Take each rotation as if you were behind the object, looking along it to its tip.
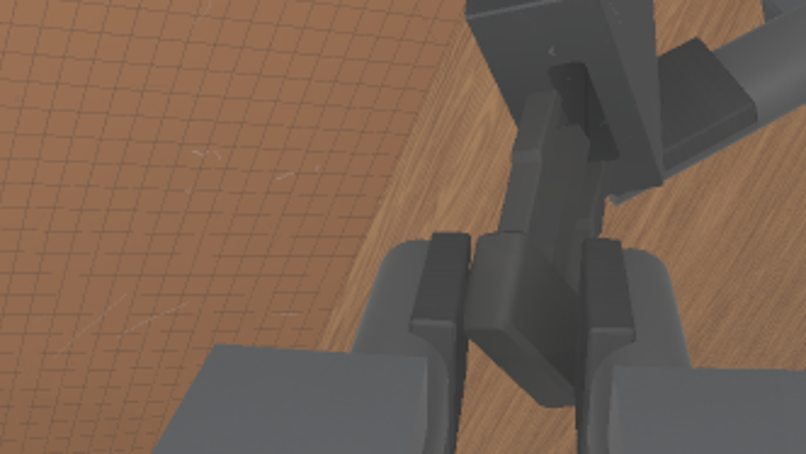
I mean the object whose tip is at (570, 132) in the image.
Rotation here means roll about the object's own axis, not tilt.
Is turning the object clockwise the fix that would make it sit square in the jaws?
yes
